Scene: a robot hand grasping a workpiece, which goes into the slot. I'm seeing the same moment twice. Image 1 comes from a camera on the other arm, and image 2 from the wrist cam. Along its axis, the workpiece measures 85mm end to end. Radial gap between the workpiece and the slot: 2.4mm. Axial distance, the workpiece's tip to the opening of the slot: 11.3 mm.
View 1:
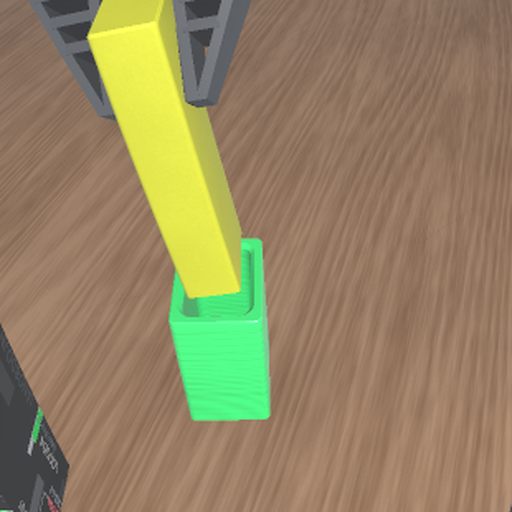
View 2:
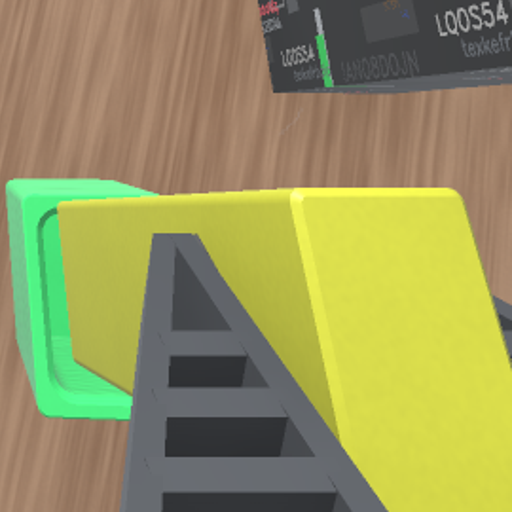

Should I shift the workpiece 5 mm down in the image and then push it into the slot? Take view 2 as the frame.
No. Tilt the workpiece's back end 8° left and 5° down in the image, pivoting on its tip. Then make that move, and push it straight in.
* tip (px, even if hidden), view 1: (215, 263)
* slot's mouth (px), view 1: (217, 278)
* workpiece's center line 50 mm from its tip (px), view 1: (169, 128)
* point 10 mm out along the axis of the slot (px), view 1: (214, 254)
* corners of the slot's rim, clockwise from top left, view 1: (188, 246), (250, 244), (249, 312), (180, 314)
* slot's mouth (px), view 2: (105, 303)
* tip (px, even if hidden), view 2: (108, 279)
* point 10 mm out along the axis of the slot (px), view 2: (115, 314)
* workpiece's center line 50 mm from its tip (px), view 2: (234, 309)
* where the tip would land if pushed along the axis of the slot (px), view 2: (97, 269)
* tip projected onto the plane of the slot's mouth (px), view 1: (219, 290)
